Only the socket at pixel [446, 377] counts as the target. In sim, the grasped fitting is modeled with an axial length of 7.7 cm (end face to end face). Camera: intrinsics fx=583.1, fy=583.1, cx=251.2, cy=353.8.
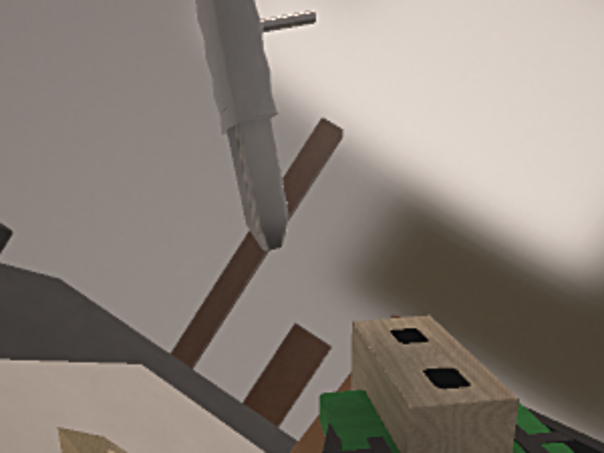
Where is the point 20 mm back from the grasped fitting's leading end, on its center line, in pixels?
(246,115)
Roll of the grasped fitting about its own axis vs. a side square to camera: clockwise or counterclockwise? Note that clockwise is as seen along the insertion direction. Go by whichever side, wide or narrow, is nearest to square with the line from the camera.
Counterclockwise
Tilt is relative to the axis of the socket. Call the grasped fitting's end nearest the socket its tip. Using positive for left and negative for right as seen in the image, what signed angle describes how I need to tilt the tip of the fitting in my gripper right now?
10°
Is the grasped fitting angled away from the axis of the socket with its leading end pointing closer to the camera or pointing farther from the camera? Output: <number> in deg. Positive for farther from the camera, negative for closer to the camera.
-6
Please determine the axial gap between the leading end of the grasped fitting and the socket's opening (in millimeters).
25.8
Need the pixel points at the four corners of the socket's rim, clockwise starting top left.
(420,369), (454,366), (473,386), (437,389)
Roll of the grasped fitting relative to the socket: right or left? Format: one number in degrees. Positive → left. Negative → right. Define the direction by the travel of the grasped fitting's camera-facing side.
-9
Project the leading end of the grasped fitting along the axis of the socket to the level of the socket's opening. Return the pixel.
(279,394)
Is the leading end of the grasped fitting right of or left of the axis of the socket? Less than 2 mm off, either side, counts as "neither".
Left
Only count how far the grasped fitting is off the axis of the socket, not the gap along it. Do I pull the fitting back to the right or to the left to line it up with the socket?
right
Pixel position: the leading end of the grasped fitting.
(272,248)
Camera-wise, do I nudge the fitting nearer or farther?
farther
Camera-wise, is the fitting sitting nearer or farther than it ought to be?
nearer
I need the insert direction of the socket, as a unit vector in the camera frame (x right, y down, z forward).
[0.06, 0.92, 0.39]
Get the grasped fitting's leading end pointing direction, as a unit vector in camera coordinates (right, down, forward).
[0.21, 0.94, 0.27]
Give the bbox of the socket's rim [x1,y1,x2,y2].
[420, 366, 473, 389]
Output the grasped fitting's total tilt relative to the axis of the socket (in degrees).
11
